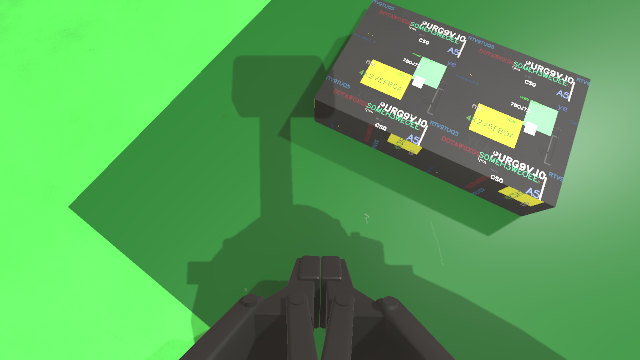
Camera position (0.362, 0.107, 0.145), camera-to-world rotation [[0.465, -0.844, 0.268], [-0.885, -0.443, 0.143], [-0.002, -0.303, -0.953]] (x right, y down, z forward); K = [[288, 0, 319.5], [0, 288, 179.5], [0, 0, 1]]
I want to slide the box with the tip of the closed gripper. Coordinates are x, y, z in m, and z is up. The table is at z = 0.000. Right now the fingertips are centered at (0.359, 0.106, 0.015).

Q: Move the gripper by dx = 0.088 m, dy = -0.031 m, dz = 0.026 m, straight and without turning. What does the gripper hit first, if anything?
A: Nothing
